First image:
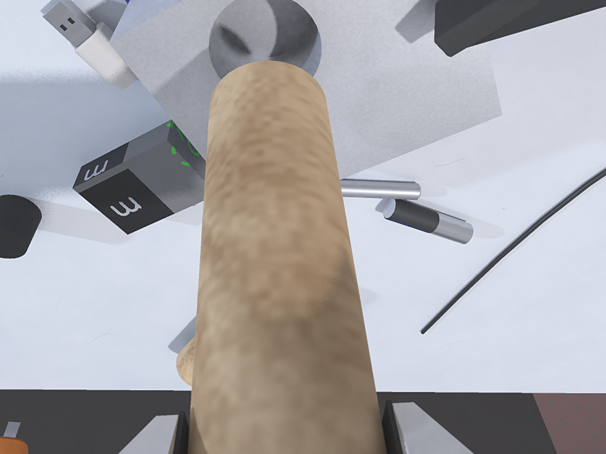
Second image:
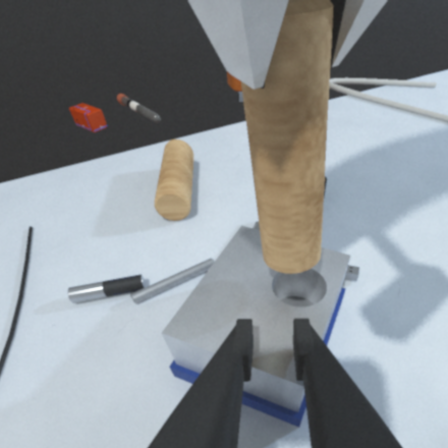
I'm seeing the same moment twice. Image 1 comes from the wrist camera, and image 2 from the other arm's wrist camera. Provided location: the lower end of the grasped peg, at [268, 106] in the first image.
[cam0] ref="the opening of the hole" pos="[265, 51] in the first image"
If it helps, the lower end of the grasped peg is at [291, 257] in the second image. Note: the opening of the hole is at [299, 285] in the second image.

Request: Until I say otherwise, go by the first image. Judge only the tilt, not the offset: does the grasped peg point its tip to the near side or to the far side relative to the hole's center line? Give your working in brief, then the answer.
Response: If it were straight, the grasped peg would be seen about 32° from end-on
It's seen about 38° from end-on
Its tail end leans 38 - 32 = 6° to the far side, so its tip points to the near side
So: near side
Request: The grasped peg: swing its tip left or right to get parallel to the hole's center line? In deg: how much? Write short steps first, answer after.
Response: Tip at [268, 106]
50 mm back along its center line: [278, 290]
If it were straight, that would be at [271, 271]
The difference has a component of 7.6 px right
At about 5.91 px/mm, that's 7.6 / 5.91 = 1.3 mm
Its tail end leans asin(1.3 / 50) = 1° that way, so its tip points left
So: right, 1°
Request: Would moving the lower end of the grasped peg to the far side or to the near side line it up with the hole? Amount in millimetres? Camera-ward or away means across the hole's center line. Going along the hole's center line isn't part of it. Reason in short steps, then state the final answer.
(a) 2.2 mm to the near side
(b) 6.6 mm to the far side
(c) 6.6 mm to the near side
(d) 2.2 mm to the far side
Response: The first image: tip at [268, 106], hole at [265, 51]
The second image: tip at [291, 257], hole at [299, 285]
Let g be the gap along the axis, d the offset away from the first image's camera, and s the offset to the right in the first image
s ≈ 0.5 mm
In the first image it looks 12.3 mm out along the axis: 0.43 g + 0.9 d = 12.3
In the second image it looks 12.9 mm out along the axis: 0.67 g + 0.49 d - 0.55 s = 12.9
Solving: g = 14.9 mm, d = 6.6 mm
So: c
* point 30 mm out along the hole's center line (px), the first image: [266, 118]
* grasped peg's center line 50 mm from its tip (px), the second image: [287, 148]
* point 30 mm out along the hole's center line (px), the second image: [305, 239]
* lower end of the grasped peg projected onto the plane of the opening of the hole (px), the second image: [290, 278]
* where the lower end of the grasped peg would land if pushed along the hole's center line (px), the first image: [268, 75]
